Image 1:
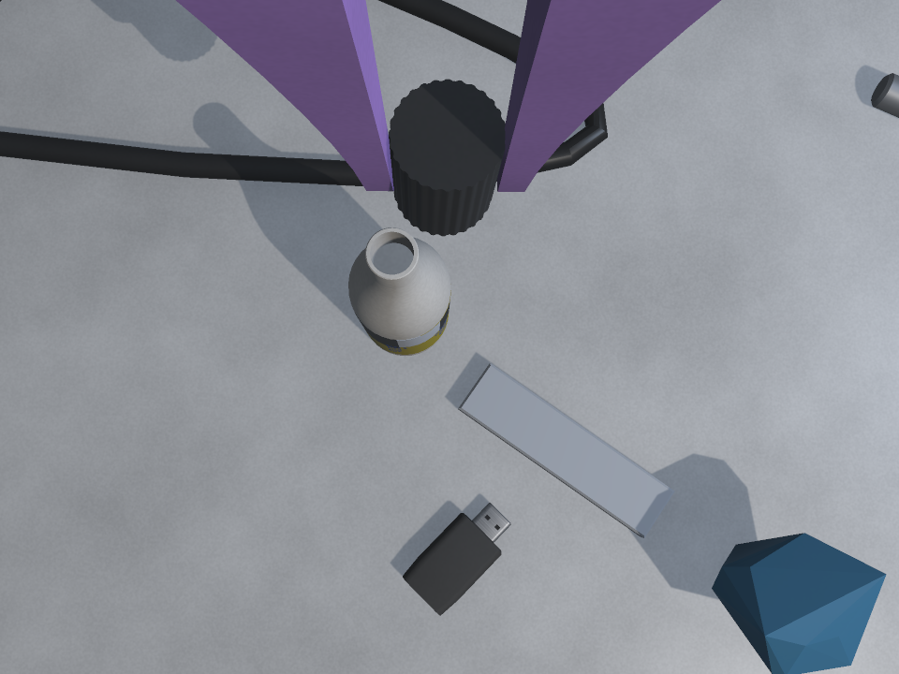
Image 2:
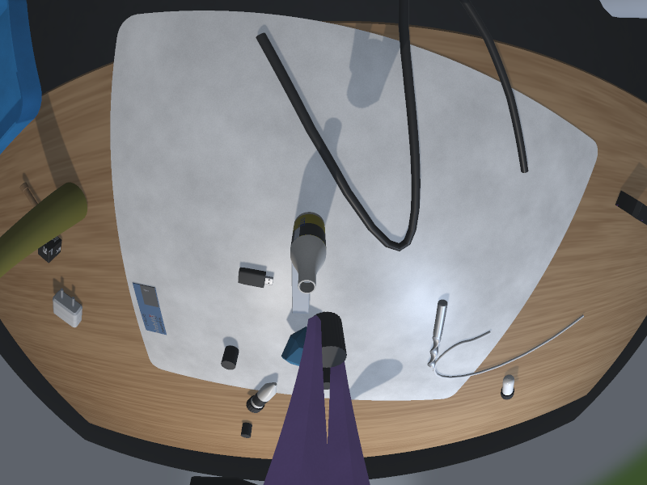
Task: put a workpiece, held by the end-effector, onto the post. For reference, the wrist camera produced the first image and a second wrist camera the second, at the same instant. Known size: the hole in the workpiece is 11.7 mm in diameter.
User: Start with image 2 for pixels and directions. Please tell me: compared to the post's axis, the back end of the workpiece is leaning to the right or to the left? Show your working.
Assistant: Leading end at x=325, y=323
20 mm back along its center line: x=328, y=353
If it were straight, that would be at x=326, y=353
The difference has a component of 1.6 px to the right
At about 2.2 px/mm, that's 1.6 / 2.2 = 0.7 mm
Its back end leans asin(0.7 / 20) = 2° that way, so its leading end points to the left
=> Right
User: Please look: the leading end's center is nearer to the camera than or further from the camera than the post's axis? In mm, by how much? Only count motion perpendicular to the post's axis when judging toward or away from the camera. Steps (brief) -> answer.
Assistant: Image 2: leading end at x=325, y=323, post at x=306, y=287
Image 1: leading end at x=443, y=188, post at x=391, y=253
Let g be the gap along the axis, d the offset away from image 2's camera, and s the offset to the right in image 2
s ≈ 9.8 mm
In image 2 it looks 18.0 mm out along the axis: 0.62 g + 0.78 d - 0.04 s = 18.0
In image 1 it looks 8.5 mm out along the axis: 0.23 g - 0.7 d + 0.68 s = 8.5
Solving: g = 23.3 mm, d = 5.0 mm
=> 5.0 mm further
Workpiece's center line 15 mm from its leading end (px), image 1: x=446, y=154
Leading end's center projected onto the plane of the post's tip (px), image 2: x=324, y=293
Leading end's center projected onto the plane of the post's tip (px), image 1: x=442, y=224
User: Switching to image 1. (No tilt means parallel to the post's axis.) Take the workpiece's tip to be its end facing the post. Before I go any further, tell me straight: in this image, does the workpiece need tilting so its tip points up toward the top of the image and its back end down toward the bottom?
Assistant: Yes
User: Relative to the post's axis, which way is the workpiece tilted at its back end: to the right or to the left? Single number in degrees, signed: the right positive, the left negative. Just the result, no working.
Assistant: +1
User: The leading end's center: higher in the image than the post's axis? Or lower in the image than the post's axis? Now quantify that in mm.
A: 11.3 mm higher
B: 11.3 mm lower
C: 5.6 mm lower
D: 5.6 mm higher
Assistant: D
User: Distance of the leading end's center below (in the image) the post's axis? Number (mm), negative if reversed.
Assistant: -5.6
